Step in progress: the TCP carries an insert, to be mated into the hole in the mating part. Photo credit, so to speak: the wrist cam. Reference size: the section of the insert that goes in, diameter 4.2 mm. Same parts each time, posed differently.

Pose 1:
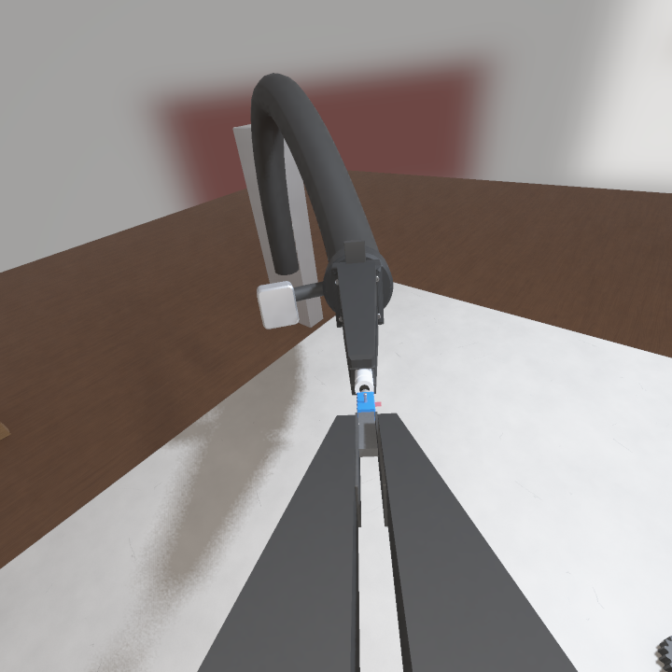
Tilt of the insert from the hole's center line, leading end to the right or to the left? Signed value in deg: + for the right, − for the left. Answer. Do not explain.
0.1

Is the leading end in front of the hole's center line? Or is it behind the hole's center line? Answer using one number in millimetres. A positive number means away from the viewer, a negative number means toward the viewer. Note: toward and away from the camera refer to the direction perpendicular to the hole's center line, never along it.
-3

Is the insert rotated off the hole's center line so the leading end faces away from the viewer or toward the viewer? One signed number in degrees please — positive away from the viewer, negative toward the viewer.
-0.4

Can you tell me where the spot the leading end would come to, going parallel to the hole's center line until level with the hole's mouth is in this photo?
[364, 384]

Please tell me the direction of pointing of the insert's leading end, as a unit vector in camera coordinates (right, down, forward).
[0.06, -0.27, 0.96]

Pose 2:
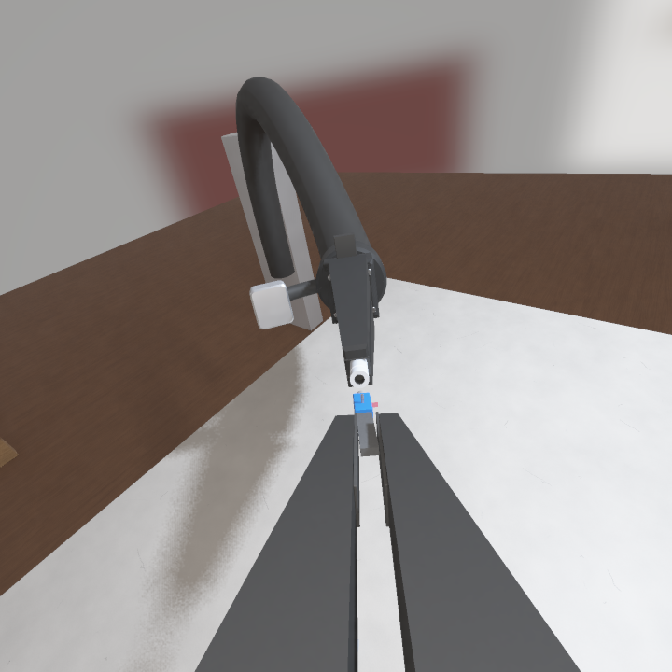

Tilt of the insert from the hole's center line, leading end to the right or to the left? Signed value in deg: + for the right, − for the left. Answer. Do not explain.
-2.4

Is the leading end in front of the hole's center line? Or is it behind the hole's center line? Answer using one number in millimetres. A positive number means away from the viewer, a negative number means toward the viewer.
4

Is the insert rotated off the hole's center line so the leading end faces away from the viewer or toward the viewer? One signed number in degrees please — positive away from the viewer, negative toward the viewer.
0.5

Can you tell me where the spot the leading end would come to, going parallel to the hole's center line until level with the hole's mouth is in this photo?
[360, 386]

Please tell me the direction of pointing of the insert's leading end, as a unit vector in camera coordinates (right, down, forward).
[0.00, -0.25, 0.97]

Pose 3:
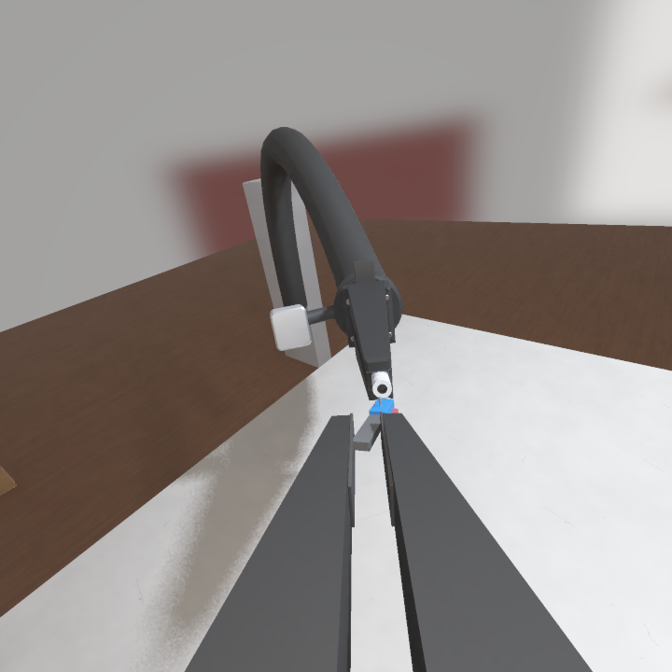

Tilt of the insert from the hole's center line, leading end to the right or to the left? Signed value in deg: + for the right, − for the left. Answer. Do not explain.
15.7

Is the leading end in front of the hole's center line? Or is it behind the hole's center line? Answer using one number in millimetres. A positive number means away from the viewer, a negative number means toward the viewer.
3

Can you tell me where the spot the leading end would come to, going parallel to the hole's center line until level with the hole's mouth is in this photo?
[386, 393]

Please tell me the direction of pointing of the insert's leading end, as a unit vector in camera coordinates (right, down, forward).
[0.34, -0.15, 0.93]

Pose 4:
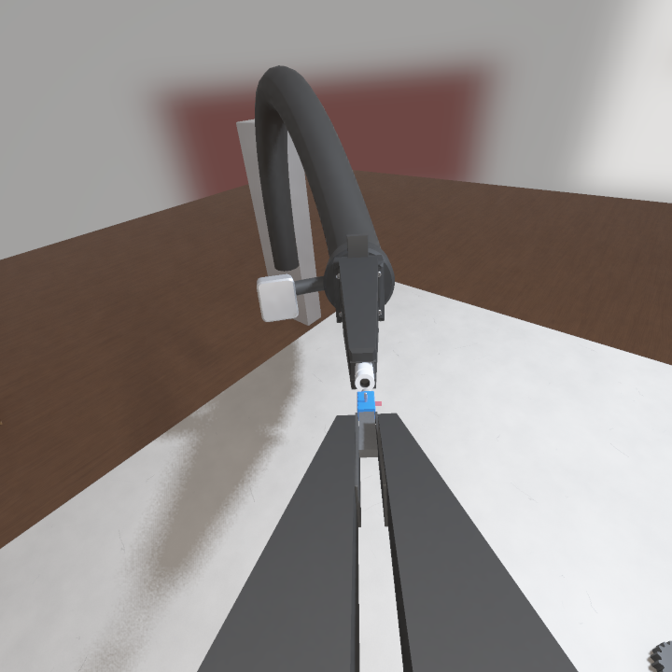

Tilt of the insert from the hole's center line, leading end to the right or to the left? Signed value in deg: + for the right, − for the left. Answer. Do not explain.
0.4

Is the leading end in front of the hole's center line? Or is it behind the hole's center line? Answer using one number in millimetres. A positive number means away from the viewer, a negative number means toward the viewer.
1

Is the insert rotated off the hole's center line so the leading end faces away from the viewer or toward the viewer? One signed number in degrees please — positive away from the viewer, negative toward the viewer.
-1.3

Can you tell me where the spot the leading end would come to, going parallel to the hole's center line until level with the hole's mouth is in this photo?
[365, 385]

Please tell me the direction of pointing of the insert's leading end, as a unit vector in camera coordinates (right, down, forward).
[0.06, -0.29, 0.96]

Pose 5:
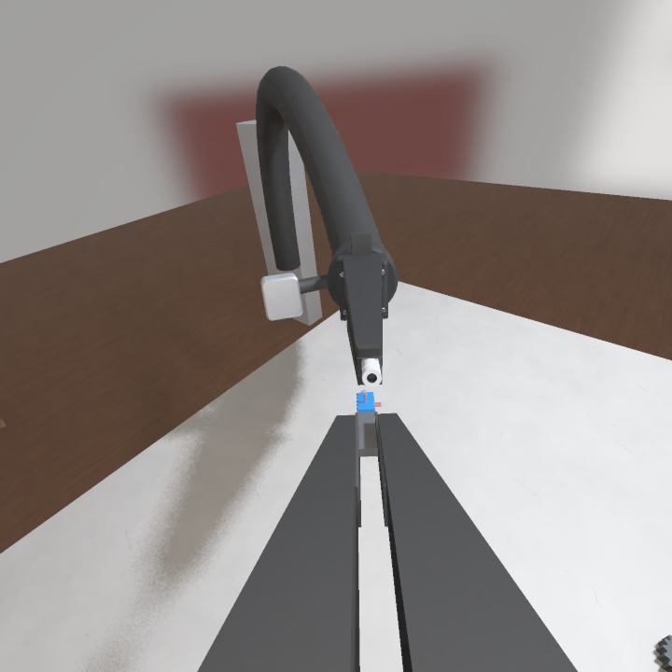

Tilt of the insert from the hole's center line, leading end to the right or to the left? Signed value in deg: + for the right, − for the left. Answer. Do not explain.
0.0

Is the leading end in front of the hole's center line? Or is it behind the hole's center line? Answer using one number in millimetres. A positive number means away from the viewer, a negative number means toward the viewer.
3

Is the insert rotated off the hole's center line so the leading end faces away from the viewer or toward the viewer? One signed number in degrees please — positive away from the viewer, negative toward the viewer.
0.0

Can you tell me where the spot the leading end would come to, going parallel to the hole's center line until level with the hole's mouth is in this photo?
[364, 384]

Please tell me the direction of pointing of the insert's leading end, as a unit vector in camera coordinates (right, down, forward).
[0.06, -0.26, 0.96]

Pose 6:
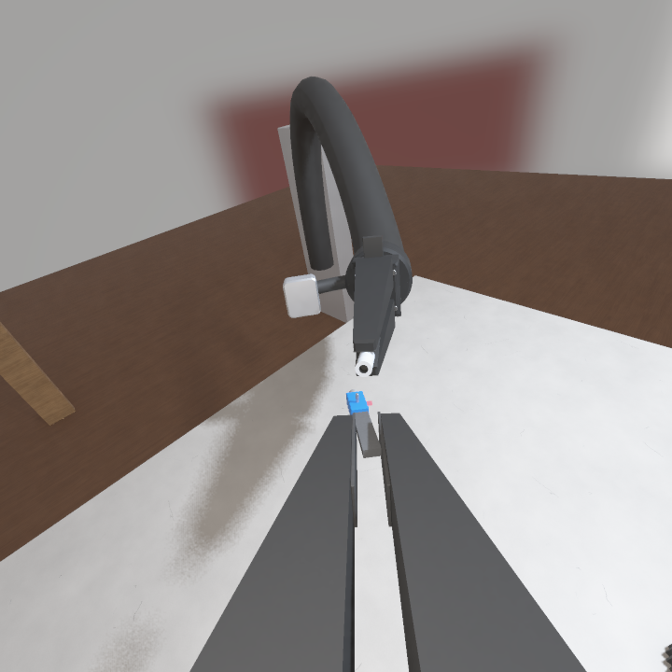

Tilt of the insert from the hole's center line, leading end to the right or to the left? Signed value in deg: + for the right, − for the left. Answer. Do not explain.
-14.8

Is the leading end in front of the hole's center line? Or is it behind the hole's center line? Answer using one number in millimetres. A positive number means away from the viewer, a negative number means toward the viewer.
0

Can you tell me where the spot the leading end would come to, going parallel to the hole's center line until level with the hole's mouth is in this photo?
[360, 367]

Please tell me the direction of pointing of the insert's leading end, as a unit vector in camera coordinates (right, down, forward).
[-0.09, -0.28, 0.96]

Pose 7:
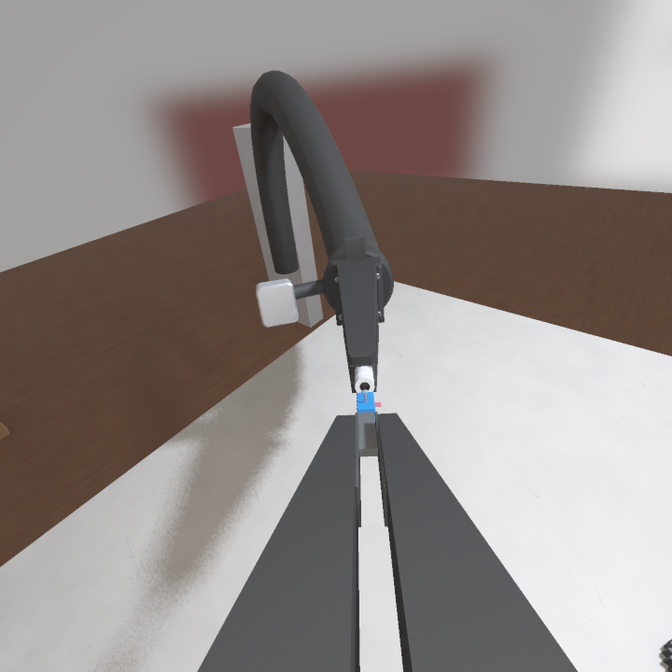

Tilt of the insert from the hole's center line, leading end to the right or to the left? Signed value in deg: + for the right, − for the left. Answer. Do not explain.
0.0

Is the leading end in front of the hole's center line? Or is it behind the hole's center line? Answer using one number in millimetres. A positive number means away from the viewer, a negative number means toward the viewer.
0

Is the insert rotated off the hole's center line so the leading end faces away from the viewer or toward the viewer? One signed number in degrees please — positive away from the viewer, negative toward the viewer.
0.0

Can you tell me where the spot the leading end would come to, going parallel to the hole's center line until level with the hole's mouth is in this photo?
[364, 386]

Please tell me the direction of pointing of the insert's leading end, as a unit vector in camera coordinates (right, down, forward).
[0.06, -0.26, 0.96]

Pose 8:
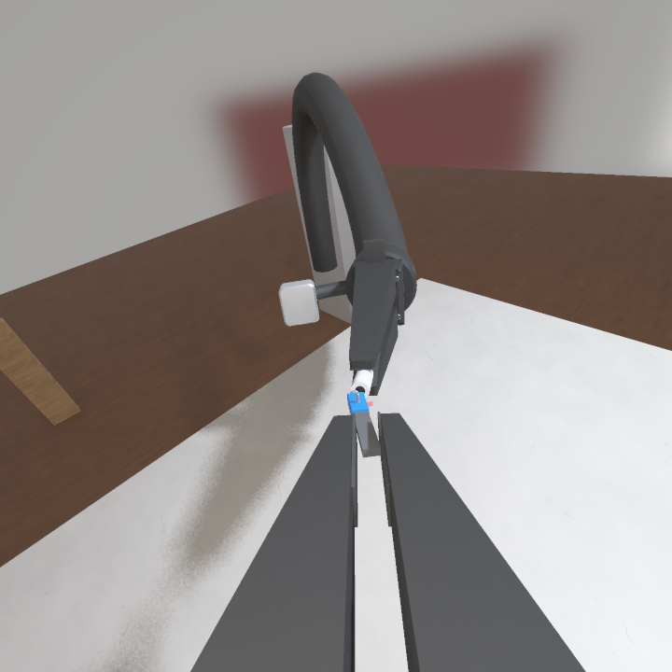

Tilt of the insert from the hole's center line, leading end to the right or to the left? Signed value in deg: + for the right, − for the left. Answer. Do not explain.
-14.7

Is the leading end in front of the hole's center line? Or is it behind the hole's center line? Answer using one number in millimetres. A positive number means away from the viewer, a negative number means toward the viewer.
-3

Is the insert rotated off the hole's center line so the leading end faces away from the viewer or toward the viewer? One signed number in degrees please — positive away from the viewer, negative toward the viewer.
4.6

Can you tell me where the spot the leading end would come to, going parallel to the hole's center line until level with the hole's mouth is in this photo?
[357, 384]

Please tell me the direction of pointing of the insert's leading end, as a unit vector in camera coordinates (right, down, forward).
[-0.08, -0.26, 0.96]
